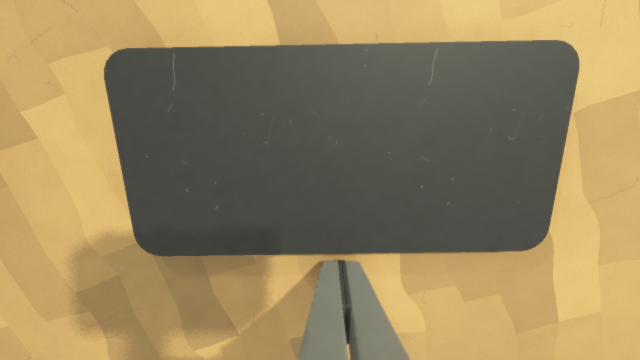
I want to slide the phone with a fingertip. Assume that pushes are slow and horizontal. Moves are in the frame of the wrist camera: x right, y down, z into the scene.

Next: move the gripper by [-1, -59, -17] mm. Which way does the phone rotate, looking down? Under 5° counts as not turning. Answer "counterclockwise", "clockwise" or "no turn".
no turn

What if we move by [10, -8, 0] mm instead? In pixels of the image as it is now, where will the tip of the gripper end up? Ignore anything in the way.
[366, 256]

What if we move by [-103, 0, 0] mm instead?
[89, 275]
